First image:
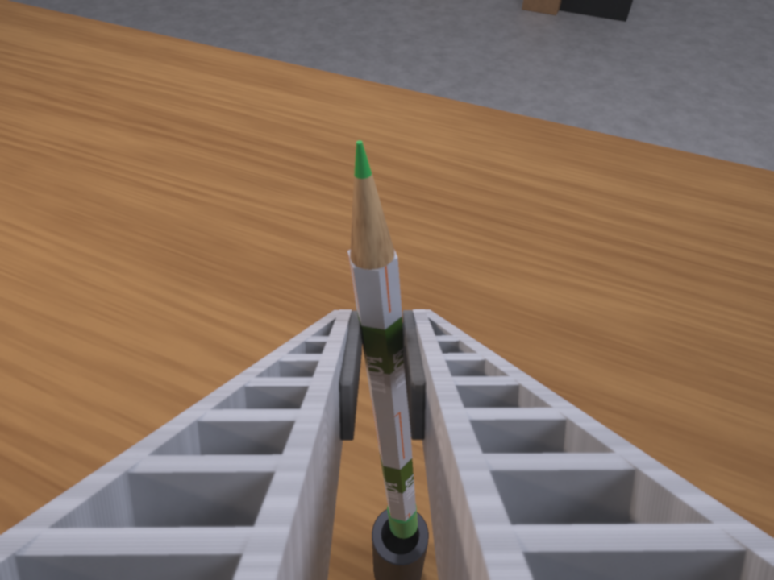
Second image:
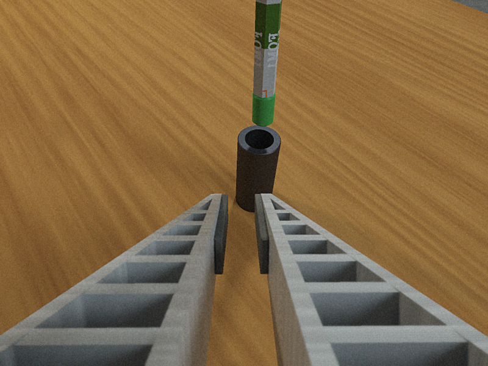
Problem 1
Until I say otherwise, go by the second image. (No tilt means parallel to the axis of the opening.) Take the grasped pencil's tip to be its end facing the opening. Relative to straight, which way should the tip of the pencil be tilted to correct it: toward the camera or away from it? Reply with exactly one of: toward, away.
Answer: away
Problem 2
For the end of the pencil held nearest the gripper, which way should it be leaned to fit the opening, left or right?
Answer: right
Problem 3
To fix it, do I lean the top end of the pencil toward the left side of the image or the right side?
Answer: Right side
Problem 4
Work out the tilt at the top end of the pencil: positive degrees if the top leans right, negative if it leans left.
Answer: -3°
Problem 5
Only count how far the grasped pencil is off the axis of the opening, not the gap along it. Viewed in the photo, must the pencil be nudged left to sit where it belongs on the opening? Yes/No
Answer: Yes
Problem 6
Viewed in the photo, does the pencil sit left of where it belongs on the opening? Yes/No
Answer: No
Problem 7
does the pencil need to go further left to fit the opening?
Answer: yes
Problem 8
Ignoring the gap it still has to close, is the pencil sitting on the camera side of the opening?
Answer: Yes
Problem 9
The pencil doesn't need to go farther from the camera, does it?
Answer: Yes, it does.
